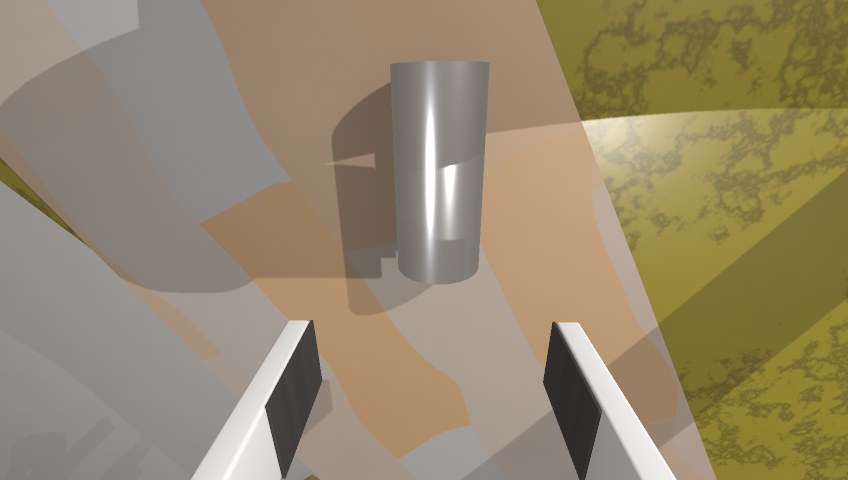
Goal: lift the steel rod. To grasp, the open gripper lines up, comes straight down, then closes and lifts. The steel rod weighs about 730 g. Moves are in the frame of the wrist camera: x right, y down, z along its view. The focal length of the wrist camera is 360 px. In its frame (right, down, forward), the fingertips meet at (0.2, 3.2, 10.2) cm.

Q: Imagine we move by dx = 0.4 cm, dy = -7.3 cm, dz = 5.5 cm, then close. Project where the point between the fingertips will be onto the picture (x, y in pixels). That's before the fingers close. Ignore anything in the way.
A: (437, 146)

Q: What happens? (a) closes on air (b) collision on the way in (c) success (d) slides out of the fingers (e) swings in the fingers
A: c

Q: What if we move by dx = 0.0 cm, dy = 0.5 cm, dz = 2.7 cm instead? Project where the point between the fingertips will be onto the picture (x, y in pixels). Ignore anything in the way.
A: (430, 343)

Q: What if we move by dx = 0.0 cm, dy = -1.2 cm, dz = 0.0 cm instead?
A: (431, 309)
